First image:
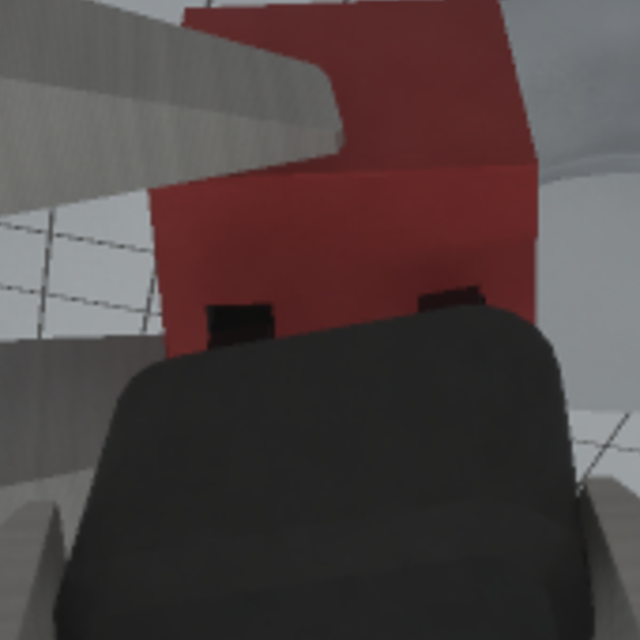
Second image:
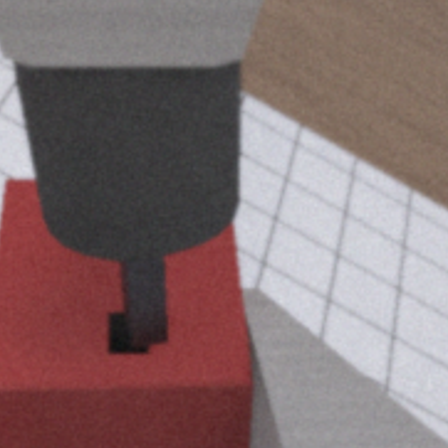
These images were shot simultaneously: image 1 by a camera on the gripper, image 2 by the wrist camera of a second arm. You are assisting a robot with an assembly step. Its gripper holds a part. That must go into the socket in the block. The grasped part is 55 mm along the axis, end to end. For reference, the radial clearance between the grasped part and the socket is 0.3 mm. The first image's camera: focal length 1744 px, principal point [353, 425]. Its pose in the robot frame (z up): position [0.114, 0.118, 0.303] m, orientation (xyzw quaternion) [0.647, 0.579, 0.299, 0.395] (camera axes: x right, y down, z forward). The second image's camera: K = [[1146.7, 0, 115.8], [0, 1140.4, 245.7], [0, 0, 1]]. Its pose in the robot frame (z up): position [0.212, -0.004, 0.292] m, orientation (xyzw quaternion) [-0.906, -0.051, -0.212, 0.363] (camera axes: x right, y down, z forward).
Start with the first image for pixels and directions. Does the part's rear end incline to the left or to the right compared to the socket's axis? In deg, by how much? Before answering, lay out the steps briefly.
Tip at [347, 323]
50 mm back along its center line: [321, 615]
If it were straight, that would be at [350, 629]
The difference has a component of 28.5 px to the left
At about 12.67 px/mm, that's 28.5 / 12.67 = 2.2 mm
Its rear end leans asin(2.2 / 50) = 3° that way, so its tip points to the right
Answer: Left, 3°
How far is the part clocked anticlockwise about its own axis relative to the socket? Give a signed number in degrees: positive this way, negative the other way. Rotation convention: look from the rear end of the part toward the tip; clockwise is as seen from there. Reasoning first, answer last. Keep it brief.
Across its tip, its midline runs from [215, 347] to [482, 299]
Matched to the socket, that would run from [211, 326] to [484, 321]
So it's rolled about 10° anticlockwise
Answer: 10
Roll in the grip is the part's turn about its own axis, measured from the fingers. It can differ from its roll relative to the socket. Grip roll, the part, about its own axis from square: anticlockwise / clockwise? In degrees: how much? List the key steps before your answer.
Across its tip, its midline runs from [215, 347] to [482, 299]
Square in the fingers, that would run from [211, 324] to [484, 323]
So it's rolled about 11° anticlockwise
Answer: Anticlockwise, 11°
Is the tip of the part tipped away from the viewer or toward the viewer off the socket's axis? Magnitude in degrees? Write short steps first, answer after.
If it were straight, the part would be seen about 29° from end-on
It's seen about 27° from end-on
Its rear end leans 29 - 27 = 2° toward the viewer, so its tip points away from the viewer
Answer: Away, 2°
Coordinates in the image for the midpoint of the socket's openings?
[346, 320]
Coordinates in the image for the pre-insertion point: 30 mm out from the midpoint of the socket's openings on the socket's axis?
[348, 482]
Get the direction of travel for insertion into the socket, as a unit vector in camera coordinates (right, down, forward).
[-0.01, -0.53, 0.85]
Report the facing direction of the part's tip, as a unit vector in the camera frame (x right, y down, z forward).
[0.04, -0.51, 0.86]
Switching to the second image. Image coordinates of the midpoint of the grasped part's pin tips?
[128, 264]
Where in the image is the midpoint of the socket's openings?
[128, 269]
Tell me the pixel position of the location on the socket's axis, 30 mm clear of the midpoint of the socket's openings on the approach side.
[120, 49]
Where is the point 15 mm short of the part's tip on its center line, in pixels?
[121, 165]
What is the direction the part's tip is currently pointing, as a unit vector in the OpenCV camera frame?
[0.06, 0.74, 0.66]
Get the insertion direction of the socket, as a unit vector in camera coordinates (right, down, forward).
[0.03, 0.77, 0.63]
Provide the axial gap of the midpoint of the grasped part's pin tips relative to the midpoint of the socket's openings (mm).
0.7 mm
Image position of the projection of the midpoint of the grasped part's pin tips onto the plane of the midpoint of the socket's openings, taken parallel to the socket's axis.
[128, 269]
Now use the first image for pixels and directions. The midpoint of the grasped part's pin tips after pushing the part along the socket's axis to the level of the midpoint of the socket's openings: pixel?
[347, 320]
